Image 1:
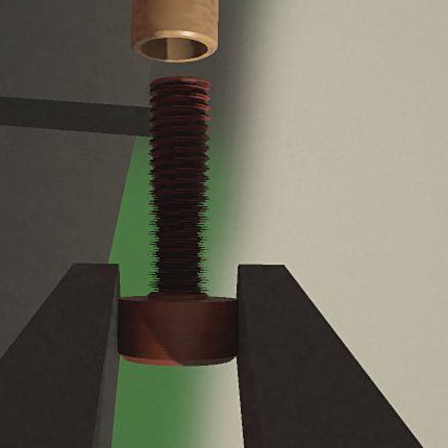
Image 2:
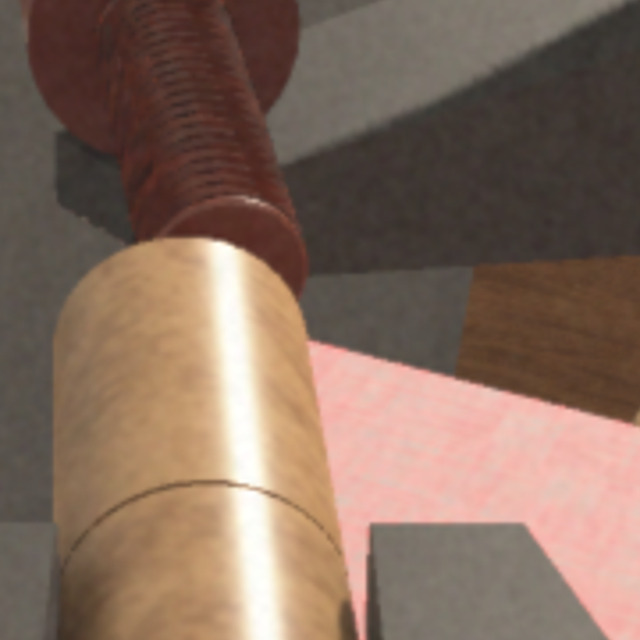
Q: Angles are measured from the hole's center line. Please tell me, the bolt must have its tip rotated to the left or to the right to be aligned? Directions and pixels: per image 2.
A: To the left.
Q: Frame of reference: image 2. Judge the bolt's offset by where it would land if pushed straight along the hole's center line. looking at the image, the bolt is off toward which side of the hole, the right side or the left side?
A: the right side
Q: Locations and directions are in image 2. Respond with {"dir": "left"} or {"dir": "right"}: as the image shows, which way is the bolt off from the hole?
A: {"dir": "right"}
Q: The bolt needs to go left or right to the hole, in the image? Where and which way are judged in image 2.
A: Left
